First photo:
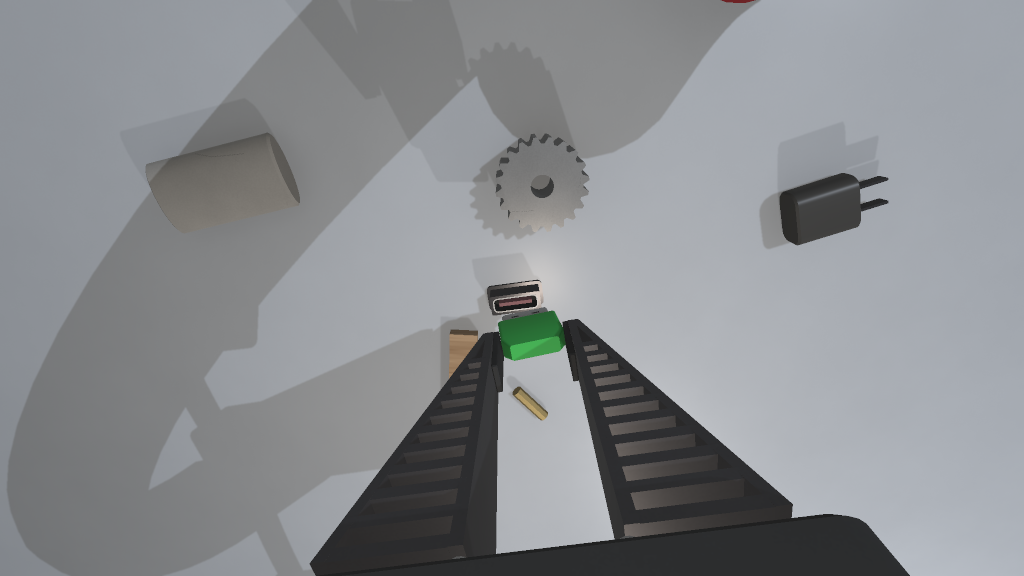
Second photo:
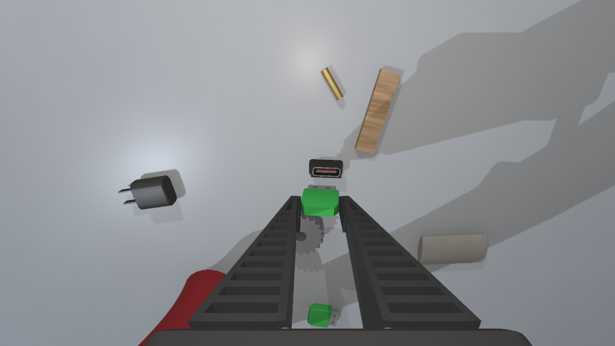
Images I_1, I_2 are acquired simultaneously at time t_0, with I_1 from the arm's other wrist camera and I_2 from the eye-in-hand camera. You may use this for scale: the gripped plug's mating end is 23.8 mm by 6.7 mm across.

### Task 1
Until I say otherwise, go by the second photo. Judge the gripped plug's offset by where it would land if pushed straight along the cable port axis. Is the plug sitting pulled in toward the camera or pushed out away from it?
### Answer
Pushed out away from the camera, 3.6 mm.
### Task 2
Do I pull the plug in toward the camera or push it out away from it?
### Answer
Pull it in toward the camera, 3.6 mm.
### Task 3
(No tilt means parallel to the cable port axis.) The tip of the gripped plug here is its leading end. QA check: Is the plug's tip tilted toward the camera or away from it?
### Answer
The tip is tilted 2° toward the camera.
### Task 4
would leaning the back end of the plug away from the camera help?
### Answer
no
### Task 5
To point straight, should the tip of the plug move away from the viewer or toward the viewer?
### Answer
away
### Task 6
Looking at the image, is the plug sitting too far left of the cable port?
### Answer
Yes
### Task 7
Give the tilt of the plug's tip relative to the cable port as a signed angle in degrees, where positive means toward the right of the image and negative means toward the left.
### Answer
+6°
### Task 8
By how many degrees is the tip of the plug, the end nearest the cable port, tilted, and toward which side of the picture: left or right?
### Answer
6° to the right
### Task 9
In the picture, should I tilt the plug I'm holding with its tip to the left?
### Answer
Yes
